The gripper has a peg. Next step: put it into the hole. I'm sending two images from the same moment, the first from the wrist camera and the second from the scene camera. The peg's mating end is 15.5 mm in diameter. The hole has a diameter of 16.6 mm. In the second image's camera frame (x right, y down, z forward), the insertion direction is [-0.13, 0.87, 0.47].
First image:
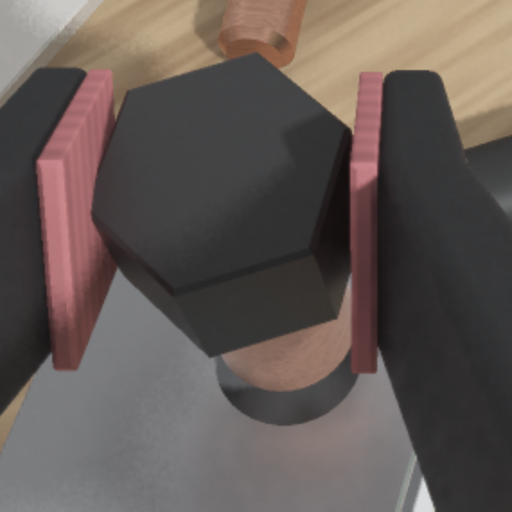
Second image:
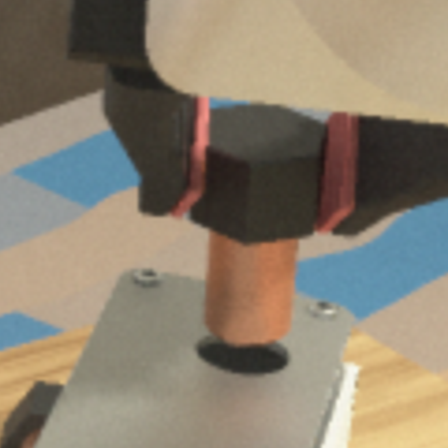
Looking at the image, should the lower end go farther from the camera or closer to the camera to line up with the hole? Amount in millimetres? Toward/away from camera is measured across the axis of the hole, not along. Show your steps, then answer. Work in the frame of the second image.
The second image: lower end at (246, 331), hole at (243, 353)
The first image: lower end at (288, 329), hole at (288, 354)
Let g be the gap along the axis, d the offset away from the second image's camera, and s the offset to the right in the second image
s ≈ 0.1 mm
In the second image it looks 3.9 mm out along the axis: 0.9 g + 0.44 d = 3.9
In the first image it looks 2.6 mm out along the axis: 0.42 g + 0.82 d - 0.38 s = 2.6
Solving: g = 3.7 mm, d = 1.3 mm
=> 1.3 mm closer
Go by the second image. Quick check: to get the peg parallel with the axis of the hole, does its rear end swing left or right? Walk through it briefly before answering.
Lower end at (246, 331)
30 mm back along its center line: (258, 178)
If it were straight, that would be at (267, 174)
The difference has a component of 9.1 px left
At about 5.88 px/mm, that's 9.1 / 5.88 = 1.5 mm
Its rear end leans asin(1.5 / 30) = 3° that way, so its lower end points right
=> right
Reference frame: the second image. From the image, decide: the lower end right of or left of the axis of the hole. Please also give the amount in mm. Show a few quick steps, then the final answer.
Lower end at (246, 331), hole at (243, 353)
Gap along the axis ≈ 3.6 mm
Pushed straight in, it lands at (244, 349)
Its miss has a component of 0.7 px right
Scale that way ≈ 5.71 px/mm
Offset = 0.7 / 5.71 = 0.1 mm
=> 0.1 mm right
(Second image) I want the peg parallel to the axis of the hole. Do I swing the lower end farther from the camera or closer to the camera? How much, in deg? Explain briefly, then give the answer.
Lower end at (246, 331)
30 mm back along its center line: (258, 178)
If it were straight, that would be at (267, 174)
The difference has a component of 5.1 px closer to the camera
At about 2.33 px/mm, that's 5.1 / 2.33 = 2.2 mm
Its rear end leans asin(2.2 / 30) = 4° that way, so its lower end points farther from the camera
=> 4 degrees closer
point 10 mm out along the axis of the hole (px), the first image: (278, 315)
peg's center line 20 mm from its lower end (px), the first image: (255, 254)
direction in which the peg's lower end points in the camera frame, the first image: [0.11, 0.50, 0.86]
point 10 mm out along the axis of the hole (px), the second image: (250, 301)
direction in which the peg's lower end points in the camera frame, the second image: [-0.07, 0.84, 0.53]
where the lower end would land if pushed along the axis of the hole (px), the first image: (292, 343)
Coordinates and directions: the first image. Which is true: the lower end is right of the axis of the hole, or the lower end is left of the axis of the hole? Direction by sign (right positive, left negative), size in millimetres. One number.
0.7
